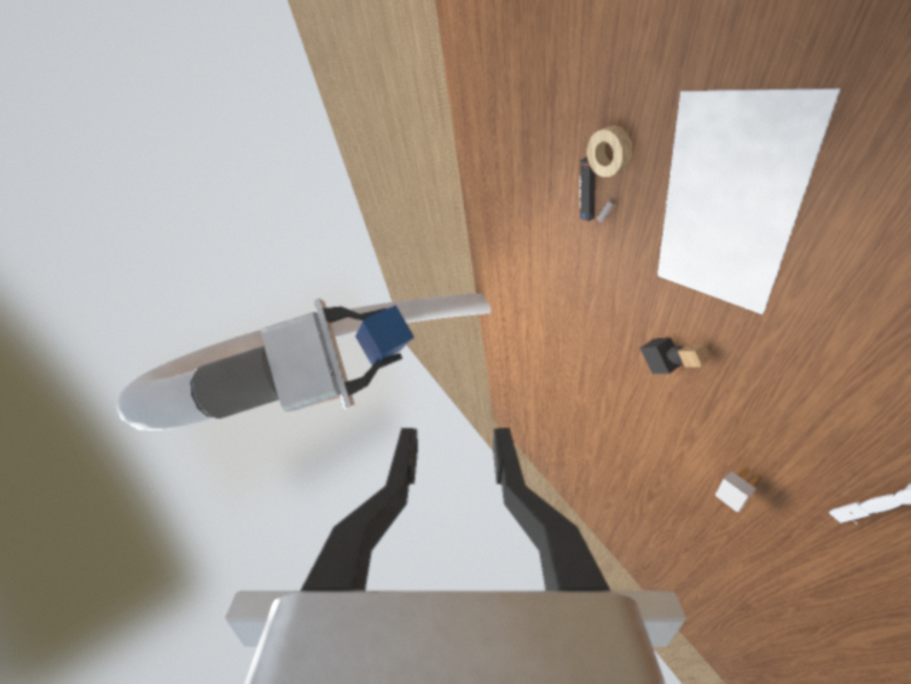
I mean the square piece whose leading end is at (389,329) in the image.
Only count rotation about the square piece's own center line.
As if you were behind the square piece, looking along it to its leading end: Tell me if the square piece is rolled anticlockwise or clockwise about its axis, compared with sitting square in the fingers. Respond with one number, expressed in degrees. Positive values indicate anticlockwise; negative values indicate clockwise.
-13
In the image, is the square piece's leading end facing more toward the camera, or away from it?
toward
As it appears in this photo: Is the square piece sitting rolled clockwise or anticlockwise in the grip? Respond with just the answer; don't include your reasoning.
anticlockwise
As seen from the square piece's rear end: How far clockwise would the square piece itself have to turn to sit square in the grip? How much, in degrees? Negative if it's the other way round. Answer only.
-13
